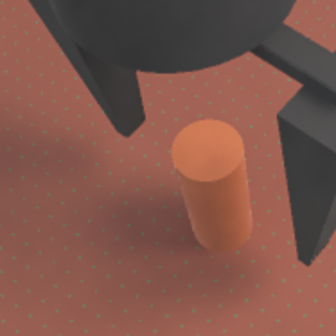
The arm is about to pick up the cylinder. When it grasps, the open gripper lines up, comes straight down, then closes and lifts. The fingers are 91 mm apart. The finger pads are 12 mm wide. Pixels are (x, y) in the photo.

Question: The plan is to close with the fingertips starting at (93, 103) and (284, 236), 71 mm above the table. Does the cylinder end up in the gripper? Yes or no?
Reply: No
